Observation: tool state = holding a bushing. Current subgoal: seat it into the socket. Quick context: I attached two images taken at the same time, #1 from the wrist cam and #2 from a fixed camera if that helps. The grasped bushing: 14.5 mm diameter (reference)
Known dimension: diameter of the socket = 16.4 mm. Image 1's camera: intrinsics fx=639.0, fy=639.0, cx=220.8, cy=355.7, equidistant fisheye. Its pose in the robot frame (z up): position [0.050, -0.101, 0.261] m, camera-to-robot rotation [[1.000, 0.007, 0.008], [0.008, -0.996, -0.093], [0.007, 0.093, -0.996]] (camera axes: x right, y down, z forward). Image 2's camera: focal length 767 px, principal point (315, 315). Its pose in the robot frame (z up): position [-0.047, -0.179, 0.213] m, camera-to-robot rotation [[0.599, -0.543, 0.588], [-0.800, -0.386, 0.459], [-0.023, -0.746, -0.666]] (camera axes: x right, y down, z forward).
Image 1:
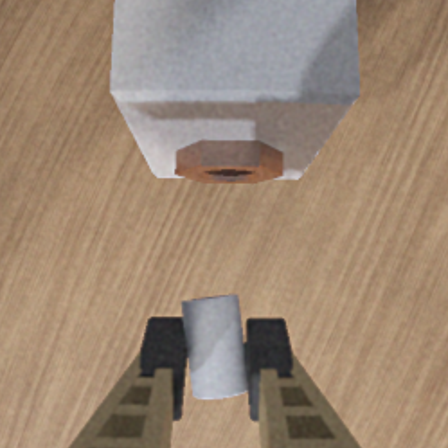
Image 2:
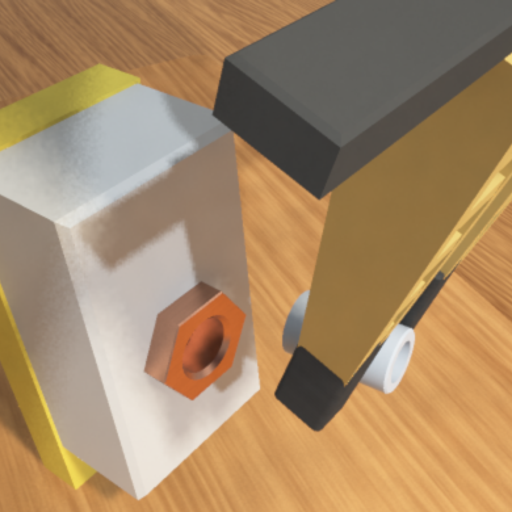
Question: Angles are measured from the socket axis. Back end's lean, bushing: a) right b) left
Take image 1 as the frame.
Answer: a
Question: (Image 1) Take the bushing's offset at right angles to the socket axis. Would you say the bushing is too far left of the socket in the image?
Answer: Yes
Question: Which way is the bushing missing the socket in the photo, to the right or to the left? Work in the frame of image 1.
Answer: It's missing it to the left.
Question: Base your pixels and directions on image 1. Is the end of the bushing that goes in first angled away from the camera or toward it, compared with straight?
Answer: toward
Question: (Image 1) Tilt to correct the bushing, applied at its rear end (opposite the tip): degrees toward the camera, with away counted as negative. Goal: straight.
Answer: 2°
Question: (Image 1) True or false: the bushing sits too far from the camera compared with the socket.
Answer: False
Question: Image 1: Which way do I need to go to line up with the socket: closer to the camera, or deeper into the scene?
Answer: Deeper into the scene.
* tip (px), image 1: (209, 297)
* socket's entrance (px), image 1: (229, 175)
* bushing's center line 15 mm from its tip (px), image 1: (216, 357)
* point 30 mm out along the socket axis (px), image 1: (228, 273)
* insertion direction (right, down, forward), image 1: [0.01, -1.00, -0.09]
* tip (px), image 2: (299, 321)
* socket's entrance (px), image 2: (207, 347)
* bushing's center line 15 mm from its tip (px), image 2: (360, 346)
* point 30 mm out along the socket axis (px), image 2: (294, 395)
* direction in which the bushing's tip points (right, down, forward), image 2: [-0.87, -0.34, 0.35]
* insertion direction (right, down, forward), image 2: [-0.80, -0.39, 0.46]
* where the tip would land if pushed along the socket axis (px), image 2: (176, 261)
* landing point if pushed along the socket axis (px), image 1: (210, 151)
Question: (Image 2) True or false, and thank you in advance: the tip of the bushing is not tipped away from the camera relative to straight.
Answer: True
